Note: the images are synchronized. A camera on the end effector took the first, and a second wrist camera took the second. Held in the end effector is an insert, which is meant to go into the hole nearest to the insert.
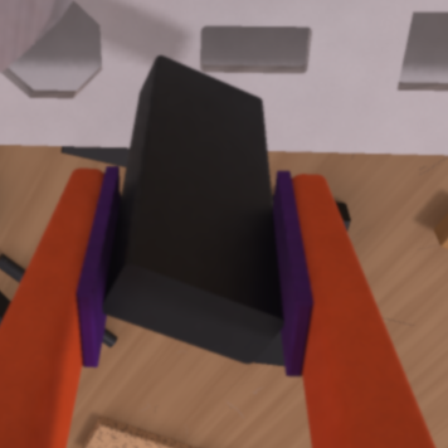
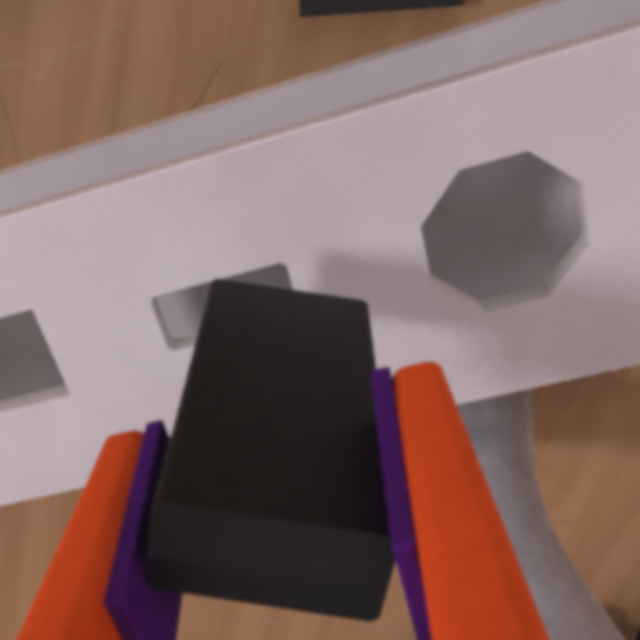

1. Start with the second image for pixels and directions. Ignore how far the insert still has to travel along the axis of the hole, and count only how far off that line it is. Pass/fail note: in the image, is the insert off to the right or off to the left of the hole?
Off to the right
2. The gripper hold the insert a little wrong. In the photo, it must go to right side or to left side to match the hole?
Left side
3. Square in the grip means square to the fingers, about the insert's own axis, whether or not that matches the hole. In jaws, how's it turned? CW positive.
+24.1°
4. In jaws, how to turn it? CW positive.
-24.1°
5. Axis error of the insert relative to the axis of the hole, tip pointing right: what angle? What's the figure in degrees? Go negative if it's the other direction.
1.1
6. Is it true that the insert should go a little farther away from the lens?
Yes
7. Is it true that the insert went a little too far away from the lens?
No
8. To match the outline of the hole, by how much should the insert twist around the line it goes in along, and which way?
Anticlockwise, 24.1°.
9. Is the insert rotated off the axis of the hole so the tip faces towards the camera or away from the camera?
Away
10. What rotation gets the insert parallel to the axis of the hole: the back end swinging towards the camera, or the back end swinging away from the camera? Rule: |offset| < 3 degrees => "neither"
Away
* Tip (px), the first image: (200, 97)
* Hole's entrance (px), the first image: (254, 50)
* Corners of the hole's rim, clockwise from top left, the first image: (201, 25), (312, 26), (307, 74), (199, 72)
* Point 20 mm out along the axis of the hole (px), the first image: (259, 83)
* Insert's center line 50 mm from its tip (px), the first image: (195, 241)
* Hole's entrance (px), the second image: (225, 308)
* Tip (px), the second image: (284, 322)
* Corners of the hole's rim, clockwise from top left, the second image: (148, 297), (285, 261), (301, 318), (169, 352)
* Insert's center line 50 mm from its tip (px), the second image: (274, 478)
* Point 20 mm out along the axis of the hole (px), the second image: (218, 359)
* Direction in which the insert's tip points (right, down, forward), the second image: [0.09, -0.52, 0.85]
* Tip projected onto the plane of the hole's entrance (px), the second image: (286, 273)
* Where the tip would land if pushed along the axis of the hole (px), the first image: (201, 63)
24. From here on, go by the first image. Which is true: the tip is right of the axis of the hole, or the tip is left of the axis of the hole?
Left
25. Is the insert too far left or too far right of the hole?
left
